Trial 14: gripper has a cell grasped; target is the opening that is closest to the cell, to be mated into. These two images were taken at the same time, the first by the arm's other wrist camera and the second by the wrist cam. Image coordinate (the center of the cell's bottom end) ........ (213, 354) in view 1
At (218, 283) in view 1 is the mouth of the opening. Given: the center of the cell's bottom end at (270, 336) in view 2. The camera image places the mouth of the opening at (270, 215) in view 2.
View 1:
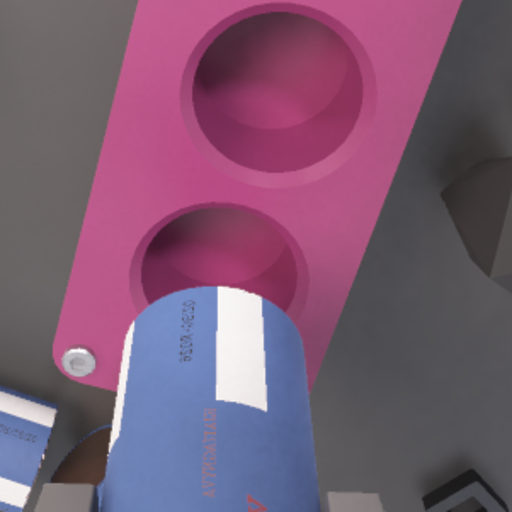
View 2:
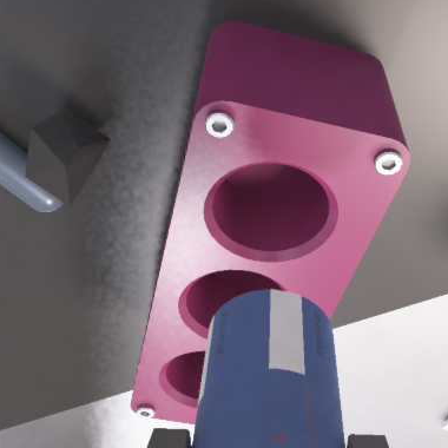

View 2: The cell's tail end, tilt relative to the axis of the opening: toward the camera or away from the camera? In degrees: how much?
9 degrees toward
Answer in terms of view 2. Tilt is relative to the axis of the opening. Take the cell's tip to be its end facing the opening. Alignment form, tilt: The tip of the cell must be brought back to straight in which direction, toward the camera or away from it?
The tip must be brought back 9° toward the camera.
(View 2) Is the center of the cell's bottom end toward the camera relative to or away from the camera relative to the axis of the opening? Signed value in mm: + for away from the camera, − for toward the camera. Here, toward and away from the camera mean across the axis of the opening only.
6.6
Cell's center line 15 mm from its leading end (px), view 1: (212, 437)
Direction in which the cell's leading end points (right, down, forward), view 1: [0.03, -0.49, 0.87]
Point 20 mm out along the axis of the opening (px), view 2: (270, 277)
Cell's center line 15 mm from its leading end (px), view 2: (269, 394)
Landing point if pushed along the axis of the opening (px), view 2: (271, 235)
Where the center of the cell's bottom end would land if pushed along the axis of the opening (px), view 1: (217, 251)
